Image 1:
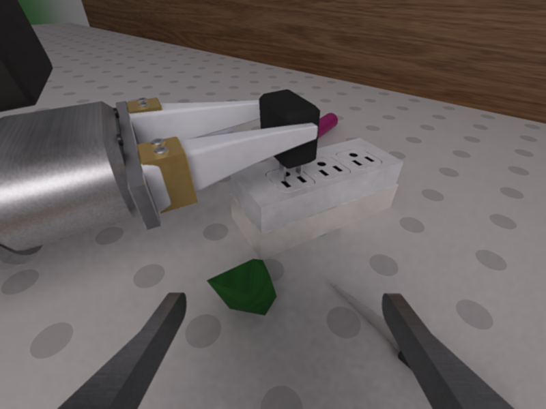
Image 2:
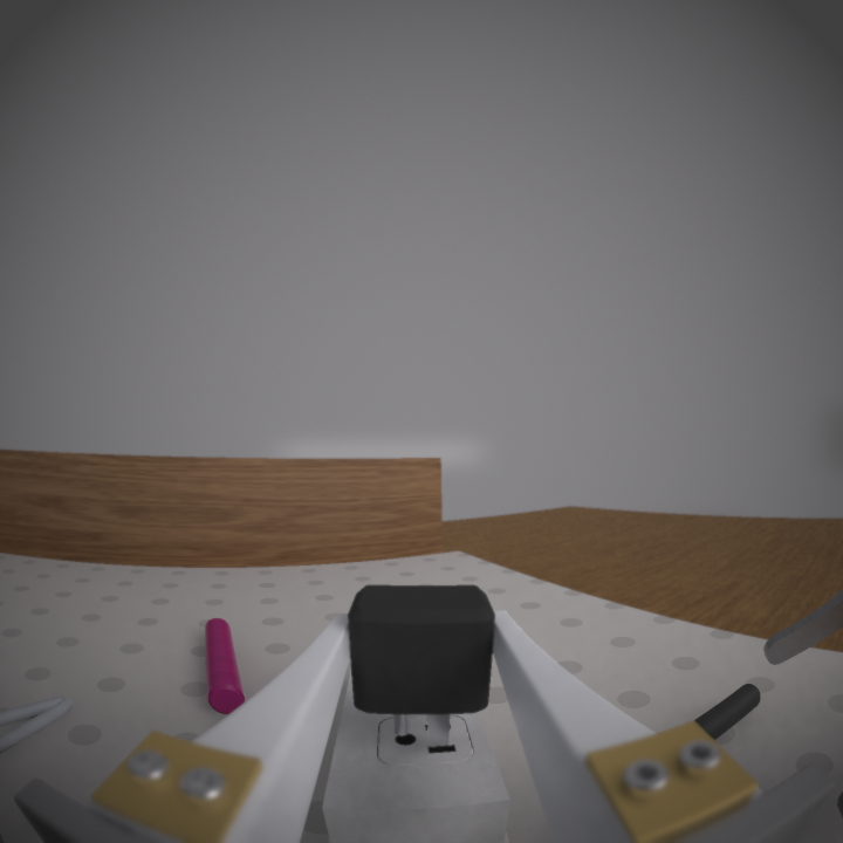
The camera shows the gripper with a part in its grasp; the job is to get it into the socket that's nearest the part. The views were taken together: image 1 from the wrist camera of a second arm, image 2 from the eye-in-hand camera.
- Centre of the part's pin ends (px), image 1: [287, 172]
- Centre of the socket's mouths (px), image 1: [289, 178]
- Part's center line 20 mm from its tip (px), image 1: [287, 146]
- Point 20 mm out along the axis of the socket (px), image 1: [291, 152]
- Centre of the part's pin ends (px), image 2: [420, 732]
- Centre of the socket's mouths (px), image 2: [423, 738]
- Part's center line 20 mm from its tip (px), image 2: [420, 684]
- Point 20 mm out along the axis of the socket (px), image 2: [422, 691]
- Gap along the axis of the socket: 4.2 mm
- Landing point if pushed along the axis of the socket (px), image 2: [420, 741]
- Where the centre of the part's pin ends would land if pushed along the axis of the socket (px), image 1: [287, 177]

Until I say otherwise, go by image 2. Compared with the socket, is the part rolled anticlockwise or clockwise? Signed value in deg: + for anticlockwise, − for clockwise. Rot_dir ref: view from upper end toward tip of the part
-3

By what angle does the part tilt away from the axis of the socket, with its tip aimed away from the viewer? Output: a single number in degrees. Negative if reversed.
4

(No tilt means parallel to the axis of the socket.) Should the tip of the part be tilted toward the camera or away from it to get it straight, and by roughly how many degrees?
Toward the camera, 4°

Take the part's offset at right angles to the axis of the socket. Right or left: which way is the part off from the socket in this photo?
It's off to the left.

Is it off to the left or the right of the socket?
left

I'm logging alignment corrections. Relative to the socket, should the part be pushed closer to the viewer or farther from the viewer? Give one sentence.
It should be pushed farther from the viewer.

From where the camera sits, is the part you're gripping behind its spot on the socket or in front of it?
In front

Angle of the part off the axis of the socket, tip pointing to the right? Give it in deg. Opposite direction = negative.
-1

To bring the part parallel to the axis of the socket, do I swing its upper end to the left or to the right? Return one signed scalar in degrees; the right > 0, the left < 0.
-1
